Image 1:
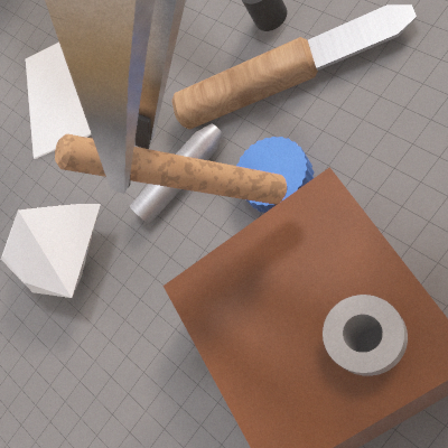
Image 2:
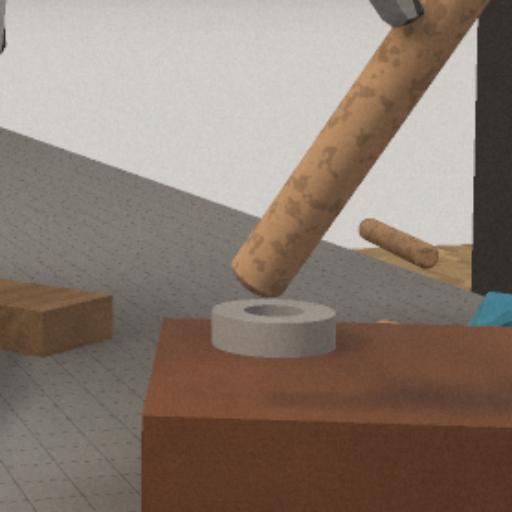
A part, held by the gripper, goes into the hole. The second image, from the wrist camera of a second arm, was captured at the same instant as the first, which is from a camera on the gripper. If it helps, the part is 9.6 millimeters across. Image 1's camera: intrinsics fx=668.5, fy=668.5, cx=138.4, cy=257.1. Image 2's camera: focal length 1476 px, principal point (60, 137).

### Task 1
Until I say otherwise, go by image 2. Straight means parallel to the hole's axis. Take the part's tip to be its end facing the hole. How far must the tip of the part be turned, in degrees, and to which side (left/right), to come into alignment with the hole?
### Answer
32 degrees, right

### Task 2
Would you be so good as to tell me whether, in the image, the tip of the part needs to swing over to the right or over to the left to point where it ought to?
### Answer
It needs to swing 32° over to the right.

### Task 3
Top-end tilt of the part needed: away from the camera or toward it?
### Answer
The top end needs tilting 13° away from the camera.

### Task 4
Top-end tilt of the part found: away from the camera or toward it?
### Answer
The top end is tilted 13° toward the camera.

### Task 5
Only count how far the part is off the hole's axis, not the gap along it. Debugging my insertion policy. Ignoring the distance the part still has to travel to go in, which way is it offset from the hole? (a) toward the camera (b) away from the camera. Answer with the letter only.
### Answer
a

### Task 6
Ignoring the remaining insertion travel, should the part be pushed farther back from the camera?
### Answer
Yes.

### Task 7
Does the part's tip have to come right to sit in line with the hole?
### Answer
yes
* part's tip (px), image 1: (280, 190)
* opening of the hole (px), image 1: (362, 333)
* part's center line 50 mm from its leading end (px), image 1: (142, 165)
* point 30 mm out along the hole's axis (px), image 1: (340, 312)
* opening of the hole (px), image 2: (274, 310)
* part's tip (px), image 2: (252, 284)
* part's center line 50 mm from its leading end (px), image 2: (430, 28)
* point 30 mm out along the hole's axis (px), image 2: (276, 157)
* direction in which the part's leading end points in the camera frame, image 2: [-0.49, 0.80, 0.33]
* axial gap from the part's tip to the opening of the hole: 14 mm
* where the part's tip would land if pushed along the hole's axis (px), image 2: (251, 368)
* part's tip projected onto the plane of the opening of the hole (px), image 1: (292, 204)
